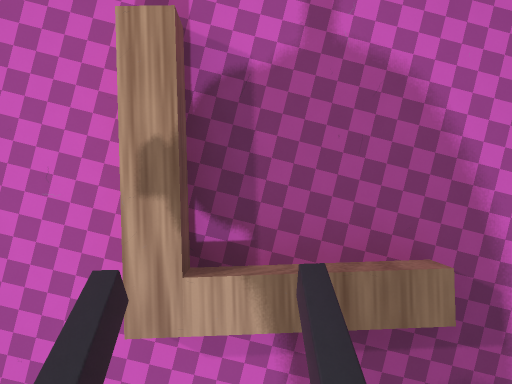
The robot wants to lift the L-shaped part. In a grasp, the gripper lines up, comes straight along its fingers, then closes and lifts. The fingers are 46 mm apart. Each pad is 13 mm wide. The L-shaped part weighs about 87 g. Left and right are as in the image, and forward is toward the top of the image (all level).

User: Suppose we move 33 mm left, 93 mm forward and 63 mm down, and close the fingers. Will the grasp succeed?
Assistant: Yes.
